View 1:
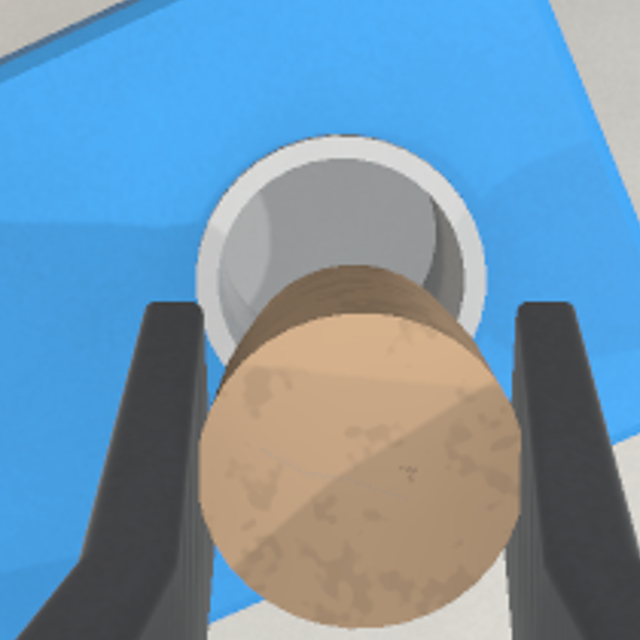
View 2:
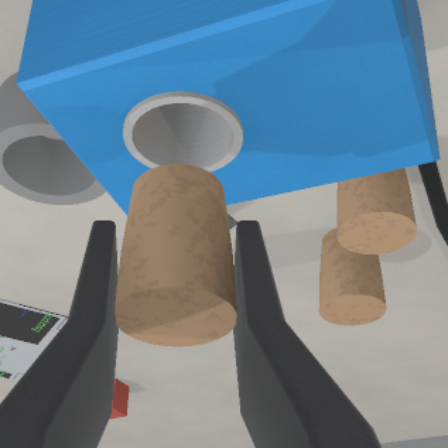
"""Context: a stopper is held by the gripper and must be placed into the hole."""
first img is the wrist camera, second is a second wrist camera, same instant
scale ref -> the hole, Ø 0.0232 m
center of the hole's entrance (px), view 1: [341, 282]
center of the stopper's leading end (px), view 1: [353, 375]
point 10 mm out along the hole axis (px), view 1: [347, 301]
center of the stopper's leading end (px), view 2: [178, 193]
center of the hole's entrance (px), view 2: [182, 138]
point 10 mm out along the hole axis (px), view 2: [180, 173]
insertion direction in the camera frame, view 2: [0.05, -0.87, 0.49]
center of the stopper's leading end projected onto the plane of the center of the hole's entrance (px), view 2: [182, 124]
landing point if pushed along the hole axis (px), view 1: [342, 332]

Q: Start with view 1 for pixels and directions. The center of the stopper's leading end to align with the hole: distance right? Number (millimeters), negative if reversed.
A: -0.1

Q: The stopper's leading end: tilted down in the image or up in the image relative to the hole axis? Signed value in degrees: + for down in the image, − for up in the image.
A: -1

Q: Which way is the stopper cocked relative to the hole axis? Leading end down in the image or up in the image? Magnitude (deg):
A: up, 1°

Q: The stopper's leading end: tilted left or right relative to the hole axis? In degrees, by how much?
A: right, 2°

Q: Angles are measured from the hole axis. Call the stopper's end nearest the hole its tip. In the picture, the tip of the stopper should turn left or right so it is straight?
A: left

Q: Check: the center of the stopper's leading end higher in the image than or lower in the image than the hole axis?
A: lower

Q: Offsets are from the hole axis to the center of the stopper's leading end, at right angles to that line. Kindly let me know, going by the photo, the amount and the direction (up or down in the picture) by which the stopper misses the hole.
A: Down, 4.8 mm
